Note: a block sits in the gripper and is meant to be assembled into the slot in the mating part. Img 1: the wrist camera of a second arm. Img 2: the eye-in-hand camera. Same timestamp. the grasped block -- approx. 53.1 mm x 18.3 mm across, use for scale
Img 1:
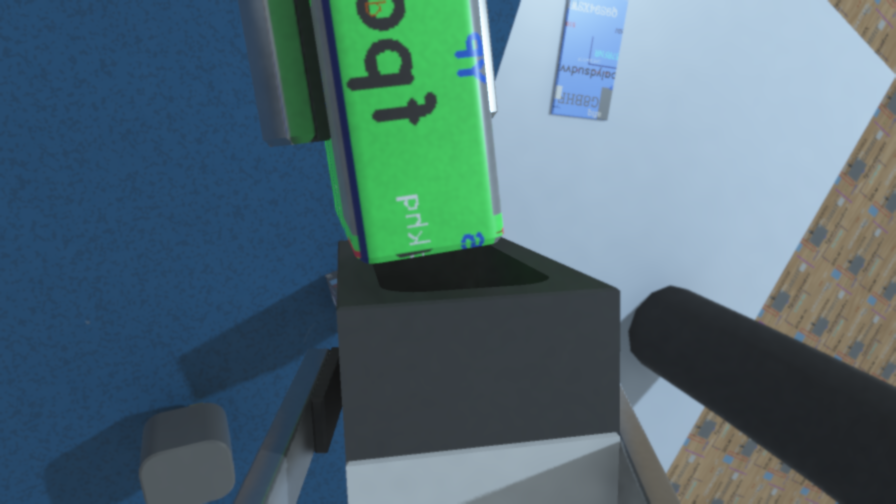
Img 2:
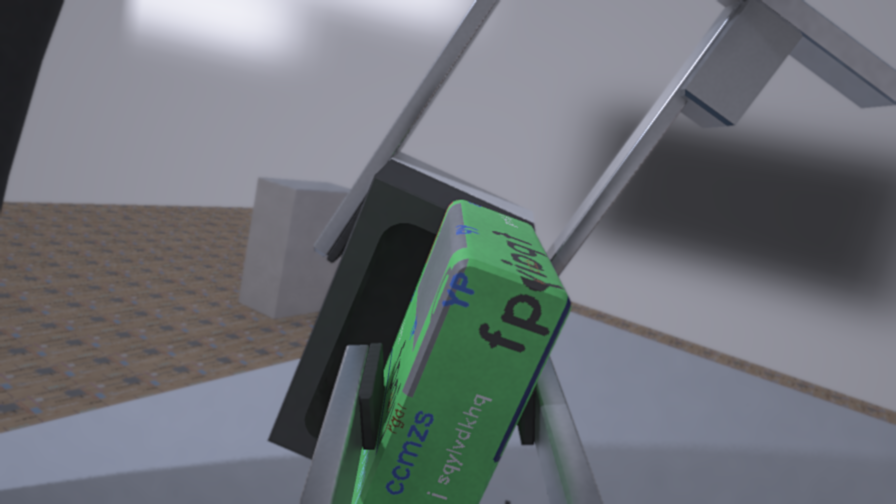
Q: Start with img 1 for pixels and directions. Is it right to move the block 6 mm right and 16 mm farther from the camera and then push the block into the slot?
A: No. Tilt the block's back end 5.2° right and 3.5° farther from the camera, pivoting on its leading end. Twist it 2.8° clockwise, as seen from its back end. Then make that move, and push it straight in.
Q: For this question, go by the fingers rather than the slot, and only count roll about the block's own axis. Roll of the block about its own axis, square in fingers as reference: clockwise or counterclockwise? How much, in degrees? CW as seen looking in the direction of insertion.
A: 22.2° clockwise
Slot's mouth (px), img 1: (440, 257)
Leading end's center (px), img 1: (402, 224)
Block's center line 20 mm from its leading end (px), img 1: (384, 94)
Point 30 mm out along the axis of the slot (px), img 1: (433, 90)
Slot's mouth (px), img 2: (391, 352)
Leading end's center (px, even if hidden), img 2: (447, 327)
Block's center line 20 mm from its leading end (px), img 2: (449, 375)
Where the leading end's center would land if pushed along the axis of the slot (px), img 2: (451, 312)
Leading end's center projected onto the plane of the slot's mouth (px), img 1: (404, 274)
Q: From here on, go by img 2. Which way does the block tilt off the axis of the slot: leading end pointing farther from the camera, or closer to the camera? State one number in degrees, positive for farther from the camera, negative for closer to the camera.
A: 2.1
